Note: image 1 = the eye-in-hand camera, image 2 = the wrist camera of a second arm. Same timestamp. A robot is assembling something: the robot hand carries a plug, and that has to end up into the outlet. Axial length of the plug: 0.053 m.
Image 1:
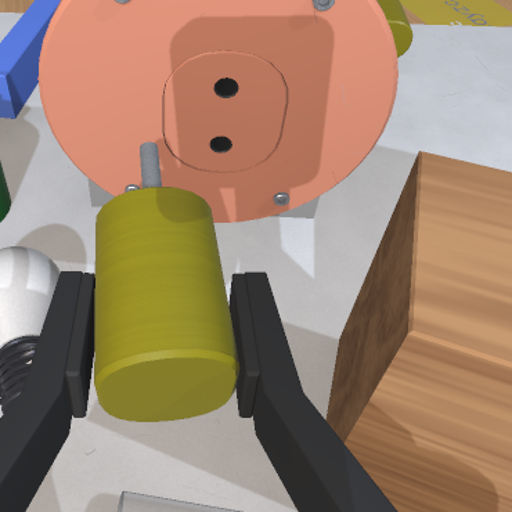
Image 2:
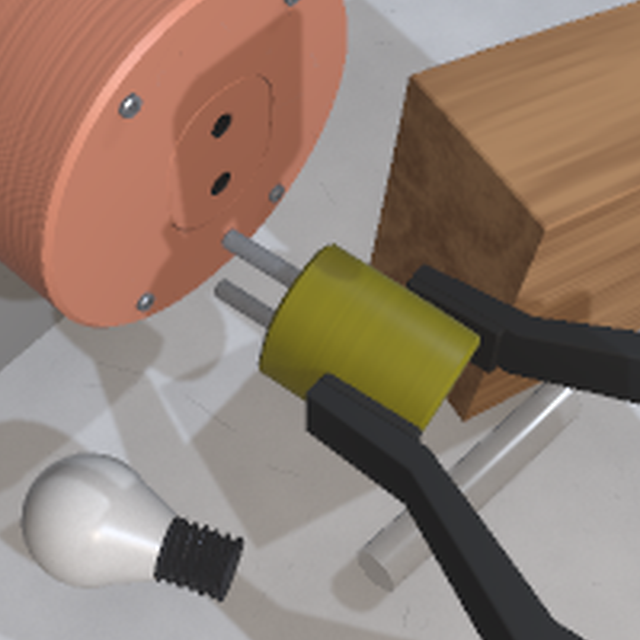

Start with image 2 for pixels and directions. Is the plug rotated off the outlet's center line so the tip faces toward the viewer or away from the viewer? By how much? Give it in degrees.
9° toward
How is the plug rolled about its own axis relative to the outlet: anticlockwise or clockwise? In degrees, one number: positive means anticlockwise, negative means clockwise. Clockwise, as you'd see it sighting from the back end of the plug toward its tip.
0
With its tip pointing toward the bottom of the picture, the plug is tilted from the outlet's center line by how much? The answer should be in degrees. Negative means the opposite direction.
5
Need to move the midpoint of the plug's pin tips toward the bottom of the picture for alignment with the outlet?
No
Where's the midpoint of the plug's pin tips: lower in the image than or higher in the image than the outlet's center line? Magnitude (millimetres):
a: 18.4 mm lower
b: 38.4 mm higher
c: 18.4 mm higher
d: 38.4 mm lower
a
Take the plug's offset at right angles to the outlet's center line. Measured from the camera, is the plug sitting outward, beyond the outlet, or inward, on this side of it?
Inward
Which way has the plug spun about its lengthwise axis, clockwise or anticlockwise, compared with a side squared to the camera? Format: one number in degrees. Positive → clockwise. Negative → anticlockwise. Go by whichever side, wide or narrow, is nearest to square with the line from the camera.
31
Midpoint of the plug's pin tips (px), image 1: (149, 173)
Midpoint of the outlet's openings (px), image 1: (223, 117)
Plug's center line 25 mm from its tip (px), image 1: (156, 258)
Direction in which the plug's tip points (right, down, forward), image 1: [-0.09, -0.73, 0.68]
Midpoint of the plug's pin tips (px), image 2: (222, 262)
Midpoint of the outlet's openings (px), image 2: (221, 155)
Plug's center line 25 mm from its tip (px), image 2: (323, 326)
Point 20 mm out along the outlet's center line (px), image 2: (291, 204)
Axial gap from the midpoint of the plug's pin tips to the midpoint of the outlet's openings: 17.5 mm
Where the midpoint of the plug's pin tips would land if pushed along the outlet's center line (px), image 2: (162, 217)
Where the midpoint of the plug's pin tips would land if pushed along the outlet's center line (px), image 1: (155, 129)
